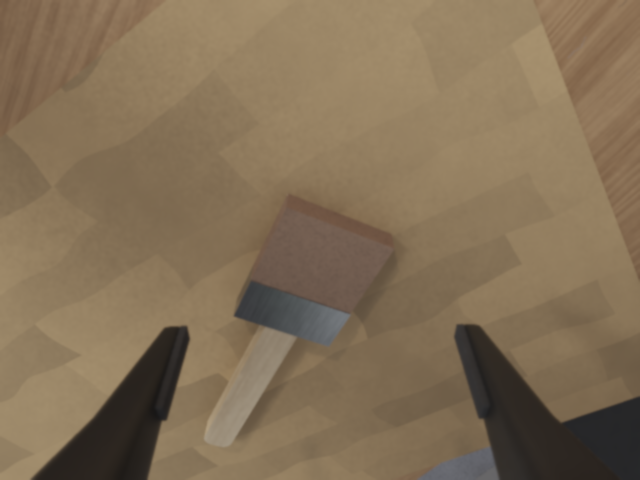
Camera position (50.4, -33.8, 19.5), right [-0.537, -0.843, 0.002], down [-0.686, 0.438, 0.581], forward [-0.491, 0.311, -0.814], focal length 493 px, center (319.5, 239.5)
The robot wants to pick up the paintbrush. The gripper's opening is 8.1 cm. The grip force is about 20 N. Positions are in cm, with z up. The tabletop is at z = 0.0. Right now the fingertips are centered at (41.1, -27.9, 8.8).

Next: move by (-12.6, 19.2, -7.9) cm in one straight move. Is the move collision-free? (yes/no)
yes
